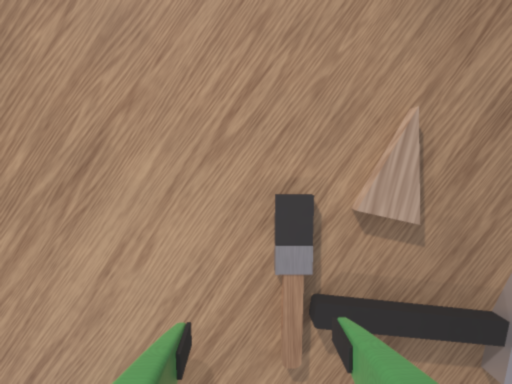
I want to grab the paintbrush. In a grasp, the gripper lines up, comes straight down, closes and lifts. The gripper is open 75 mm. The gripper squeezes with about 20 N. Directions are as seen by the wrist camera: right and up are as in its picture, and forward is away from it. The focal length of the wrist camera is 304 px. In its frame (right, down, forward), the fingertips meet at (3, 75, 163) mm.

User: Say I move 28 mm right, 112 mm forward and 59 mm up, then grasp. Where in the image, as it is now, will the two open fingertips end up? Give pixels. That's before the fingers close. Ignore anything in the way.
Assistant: (248, 210) and (331, 208)

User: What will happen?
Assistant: It's held firmly, and lifts cleanly.

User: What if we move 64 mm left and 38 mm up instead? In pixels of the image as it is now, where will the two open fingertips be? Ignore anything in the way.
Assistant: (71, 262) and (212, 258)

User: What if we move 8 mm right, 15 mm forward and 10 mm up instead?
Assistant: (211, 304) and (339, 300)
